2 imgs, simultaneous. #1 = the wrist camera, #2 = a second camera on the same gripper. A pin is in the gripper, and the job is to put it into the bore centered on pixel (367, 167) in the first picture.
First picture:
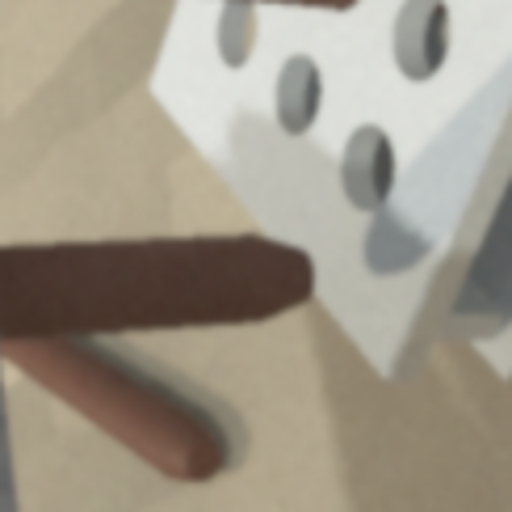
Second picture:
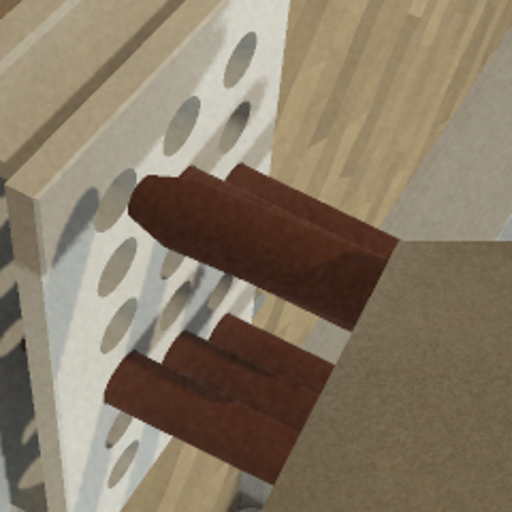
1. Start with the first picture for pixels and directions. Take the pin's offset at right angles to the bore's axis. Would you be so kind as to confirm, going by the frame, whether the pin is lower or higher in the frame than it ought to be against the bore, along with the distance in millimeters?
Lower, 10.0 mm
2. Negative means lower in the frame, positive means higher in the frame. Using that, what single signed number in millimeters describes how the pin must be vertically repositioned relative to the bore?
+10.0 mm
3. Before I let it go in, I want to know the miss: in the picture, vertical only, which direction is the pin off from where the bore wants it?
Down
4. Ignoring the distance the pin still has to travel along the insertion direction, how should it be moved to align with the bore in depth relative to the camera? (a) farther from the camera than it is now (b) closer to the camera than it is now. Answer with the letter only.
b
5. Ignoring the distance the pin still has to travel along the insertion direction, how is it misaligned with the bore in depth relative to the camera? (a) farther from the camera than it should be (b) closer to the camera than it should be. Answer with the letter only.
a
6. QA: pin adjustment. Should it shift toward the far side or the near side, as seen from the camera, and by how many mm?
Near side, 1.7 mm
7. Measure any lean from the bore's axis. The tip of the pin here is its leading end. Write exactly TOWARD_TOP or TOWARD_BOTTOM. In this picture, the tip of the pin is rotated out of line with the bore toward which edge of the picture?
TOWARD_TOP
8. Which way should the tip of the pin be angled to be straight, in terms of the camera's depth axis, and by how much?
Away from the camera, 3°
